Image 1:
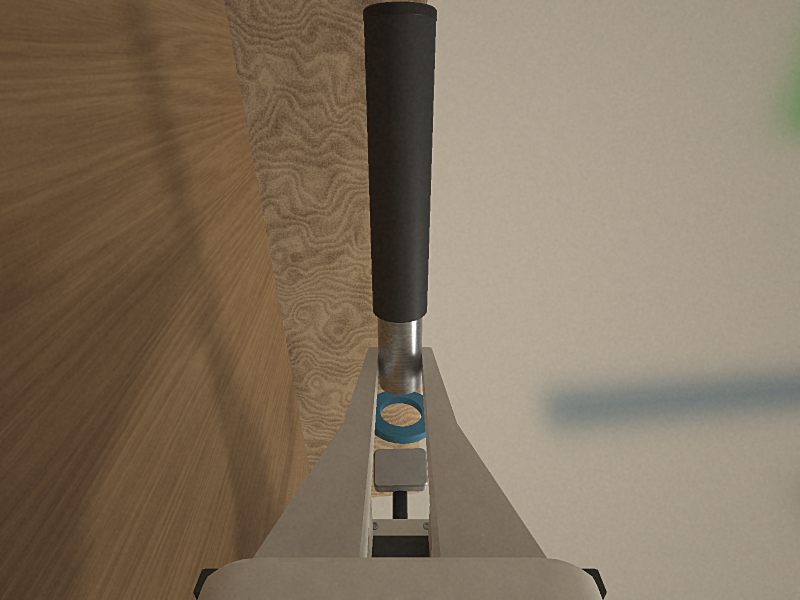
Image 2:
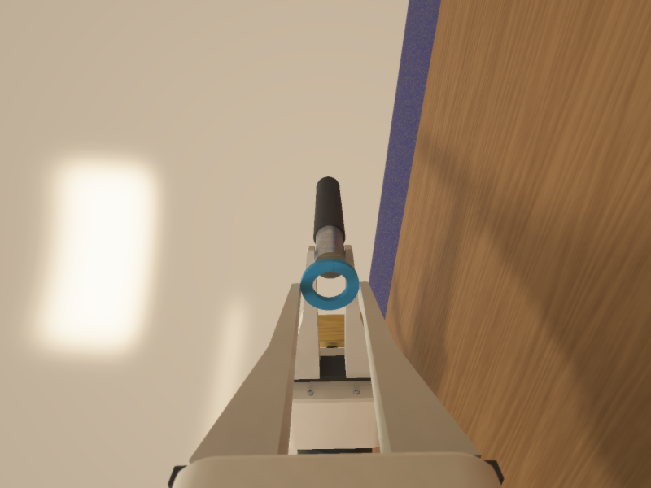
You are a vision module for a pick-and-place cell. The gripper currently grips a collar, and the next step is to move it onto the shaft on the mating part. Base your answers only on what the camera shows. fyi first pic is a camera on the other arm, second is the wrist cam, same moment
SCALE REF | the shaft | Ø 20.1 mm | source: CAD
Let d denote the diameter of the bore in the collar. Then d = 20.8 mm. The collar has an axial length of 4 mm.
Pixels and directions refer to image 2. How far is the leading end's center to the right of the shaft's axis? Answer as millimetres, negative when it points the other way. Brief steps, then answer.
Leading end at (329, 283), shaft at (330, 265)
Gap along the axis ≈ 16.4 mm
Pushed straight on, it lands at (329, 268)
Its miss has a component of 0.9 px left
Scale that way ≈ 1.57 px/mm
Offset = 0.9 / 1.57 = 0.6 mm
=> -0.6

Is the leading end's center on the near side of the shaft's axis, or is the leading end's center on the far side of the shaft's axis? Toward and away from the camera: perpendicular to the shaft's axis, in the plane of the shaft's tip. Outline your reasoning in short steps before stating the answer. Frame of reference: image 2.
Image 2: leading end at (329, 283), shaft at (330, 265)
Image 1: leading end at (401, 411), shaft at (399, 381)
Let g be the gap along the axis, d the offset away from image 2's camera, and s the offset to the right in image 2
s ≈ -0.6 mm
In image 2 it looks 10.3 mm out along the axis: 0.54 g + 0.84 d = 10.3
In image 1 it looks 14.2 mm out along the axis: 0.8 g + 0.59 d = 14.2
Solving: g = 16.6 mm, d = 1.6 mm
=> Far side

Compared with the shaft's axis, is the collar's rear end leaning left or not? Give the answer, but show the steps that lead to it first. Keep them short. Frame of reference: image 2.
Leading end at (329, 283)
10 mm back along its center line: (330, 292)
If it were straight, that would be at (329, 293)
The difference has a component of 0.9 px right
At about 1.75 px/mm, that's 0.9 / 1.75 = 0.5 mm
Its rear end leans asin(0.5 / 10) = 3° that way, so its leading end points left
=> No
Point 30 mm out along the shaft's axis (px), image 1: (399, 429)
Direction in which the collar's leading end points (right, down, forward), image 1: [0.05, -0.89, -0.44]
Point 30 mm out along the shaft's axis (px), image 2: (331, 294)
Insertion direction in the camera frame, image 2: [0.00, -0.48, 0.88]
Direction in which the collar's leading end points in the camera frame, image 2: [-0.05, -0.46, 0.88]
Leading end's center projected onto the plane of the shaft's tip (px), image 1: (401, 383)
